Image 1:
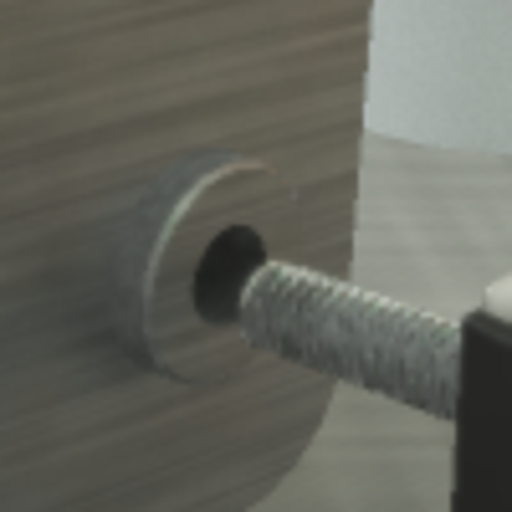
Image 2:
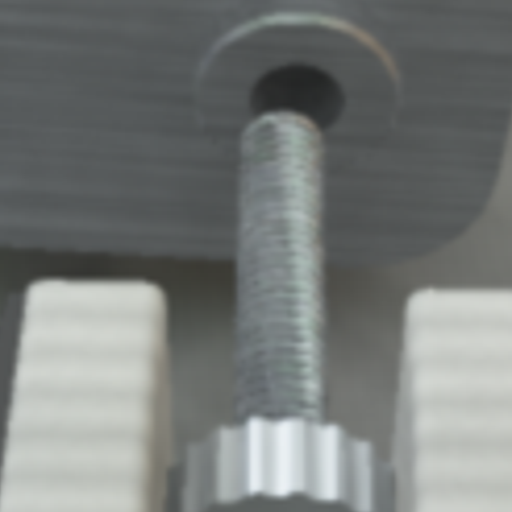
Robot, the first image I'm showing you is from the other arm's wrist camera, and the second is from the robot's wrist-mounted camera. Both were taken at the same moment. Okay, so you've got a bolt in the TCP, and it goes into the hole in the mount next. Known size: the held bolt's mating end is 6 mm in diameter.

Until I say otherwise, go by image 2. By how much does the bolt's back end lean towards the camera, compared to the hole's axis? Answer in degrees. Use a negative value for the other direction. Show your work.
Leading end at [281, 142]
30 mm back along its center line: [280, 463]
If it were straight, that would be at [275, 466]
The difference has a component of 2.6 px towards the camera
At about 10.03 px/mm, that's 2.6 / 10.03 = 0.3 mm
Its back end leans asin(0.3 / 30) = 1° that way, so its leading end points away from the camera
Final answer: 1

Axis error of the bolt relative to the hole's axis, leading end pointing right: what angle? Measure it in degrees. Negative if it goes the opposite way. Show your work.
Leading end at [281, 142]
30 mm back along its center line: [280, 463]
If it were straight, that would be at [275, 466]
The difference has a component of 5.6 px right
At about 16.21 px/mm, that's 5.6 / 16.21 = 0.3 mm
Its back end leans asin(0.3 / 30) = 1° that way, so its leading end points left
Final answer: -1

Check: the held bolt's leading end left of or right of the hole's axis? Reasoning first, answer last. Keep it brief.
Leading end at [281, 142], hole at [297, 101]
Gap along the axis ≈ 4.2 mm
Pushed straight in, it lands at [282, 103]
Its miss has a component of 14.5 px left
Scale that way ≈ 13.69 px/mm
Offset = 14.5 / 13.69 = 1.1 mm
Final answer: left

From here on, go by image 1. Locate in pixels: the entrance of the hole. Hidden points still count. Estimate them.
[229, 275]

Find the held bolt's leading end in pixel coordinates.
[266, 302]

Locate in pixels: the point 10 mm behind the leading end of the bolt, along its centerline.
[386, 347]

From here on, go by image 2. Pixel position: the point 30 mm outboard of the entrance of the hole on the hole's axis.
[293, 413]

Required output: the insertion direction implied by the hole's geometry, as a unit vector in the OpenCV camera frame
[0.02, -0.79, 0.62]

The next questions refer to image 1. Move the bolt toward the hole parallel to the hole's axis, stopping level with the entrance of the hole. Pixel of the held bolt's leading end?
[218, 283]

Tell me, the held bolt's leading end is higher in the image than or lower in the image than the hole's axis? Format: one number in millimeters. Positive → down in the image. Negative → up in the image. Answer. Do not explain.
0.8
